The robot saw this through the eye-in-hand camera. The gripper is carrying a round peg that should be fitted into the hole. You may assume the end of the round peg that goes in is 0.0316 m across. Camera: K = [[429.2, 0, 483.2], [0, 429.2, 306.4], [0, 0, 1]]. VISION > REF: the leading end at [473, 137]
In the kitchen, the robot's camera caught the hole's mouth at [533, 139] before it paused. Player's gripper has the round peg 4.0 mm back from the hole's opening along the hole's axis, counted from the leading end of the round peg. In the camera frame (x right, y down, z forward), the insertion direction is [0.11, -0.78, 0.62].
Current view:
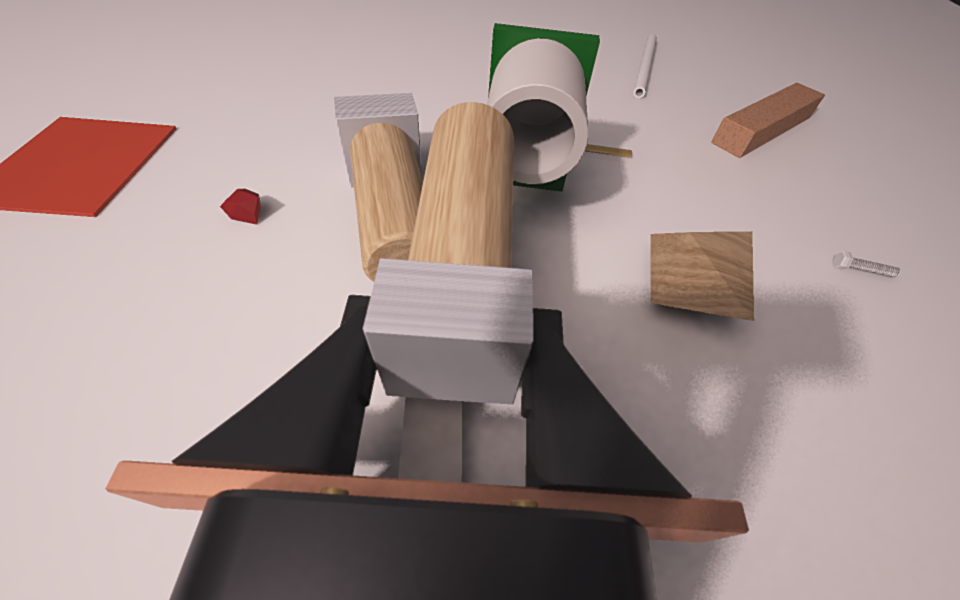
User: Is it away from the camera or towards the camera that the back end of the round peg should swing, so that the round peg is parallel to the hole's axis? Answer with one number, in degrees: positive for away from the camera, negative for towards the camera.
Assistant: -4.2
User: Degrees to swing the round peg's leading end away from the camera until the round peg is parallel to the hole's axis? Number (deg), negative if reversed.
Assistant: 4.2
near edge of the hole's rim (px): [542, 99]
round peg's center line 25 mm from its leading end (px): [469, 179]
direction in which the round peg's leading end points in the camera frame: [0.05, -0.83, 0.56]
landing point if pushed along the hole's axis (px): [475, 132]
